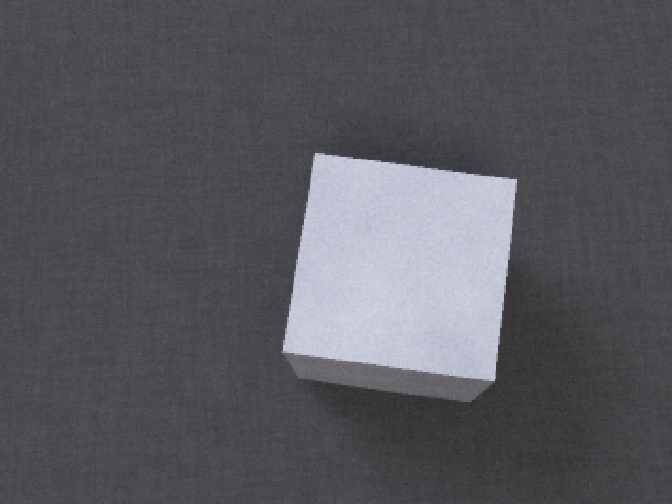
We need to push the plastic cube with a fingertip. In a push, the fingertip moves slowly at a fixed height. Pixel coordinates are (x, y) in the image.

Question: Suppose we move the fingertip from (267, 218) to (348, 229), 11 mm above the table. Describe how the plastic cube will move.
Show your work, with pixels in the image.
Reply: In the image, it goes mostly right.
The center of mass is at (398, 287). Projected to the push's height, it's at (396, 300).
The push's line passes above the center of mass.
Pushing right, above the center of mass, turns it clockwise.
Answer: It slides, and turns clockwise by about 10° (seen from above).
